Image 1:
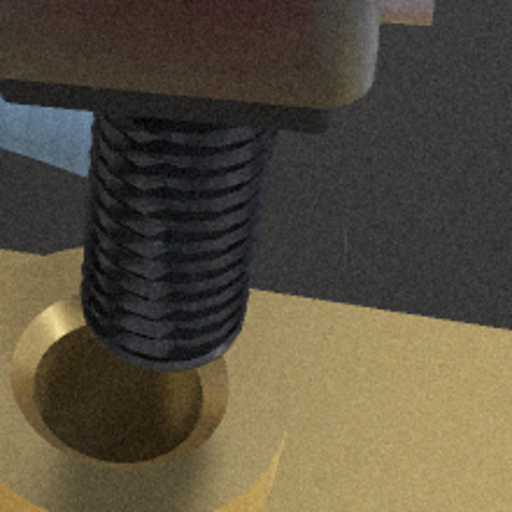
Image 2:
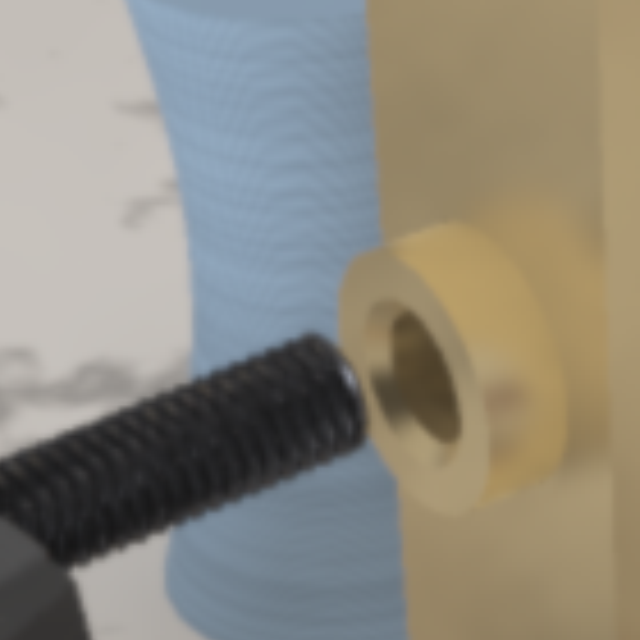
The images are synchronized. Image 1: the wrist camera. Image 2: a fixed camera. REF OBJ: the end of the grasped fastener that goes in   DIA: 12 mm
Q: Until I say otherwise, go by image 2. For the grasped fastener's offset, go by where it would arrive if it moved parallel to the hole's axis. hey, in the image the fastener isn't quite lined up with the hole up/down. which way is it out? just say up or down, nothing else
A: up
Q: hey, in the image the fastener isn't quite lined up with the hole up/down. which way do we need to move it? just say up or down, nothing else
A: down
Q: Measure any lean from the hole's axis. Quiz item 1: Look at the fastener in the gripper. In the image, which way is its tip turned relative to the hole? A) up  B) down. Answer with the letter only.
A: A
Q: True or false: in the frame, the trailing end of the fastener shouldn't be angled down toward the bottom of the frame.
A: True
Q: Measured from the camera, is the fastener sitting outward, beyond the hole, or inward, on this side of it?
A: Inward
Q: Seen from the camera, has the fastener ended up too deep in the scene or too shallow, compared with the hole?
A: Too shallow
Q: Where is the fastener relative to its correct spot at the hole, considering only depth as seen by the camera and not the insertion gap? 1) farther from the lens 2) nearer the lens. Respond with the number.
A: 2
